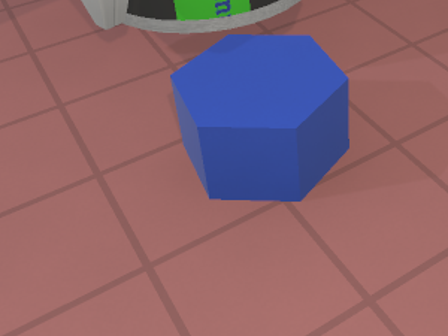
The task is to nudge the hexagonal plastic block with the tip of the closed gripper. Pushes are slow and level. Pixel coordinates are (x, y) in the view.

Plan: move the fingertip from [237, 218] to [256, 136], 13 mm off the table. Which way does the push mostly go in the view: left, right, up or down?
up

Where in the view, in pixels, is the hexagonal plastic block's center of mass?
[262, 113]

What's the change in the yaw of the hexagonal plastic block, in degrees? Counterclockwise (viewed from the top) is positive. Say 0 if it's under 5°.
0
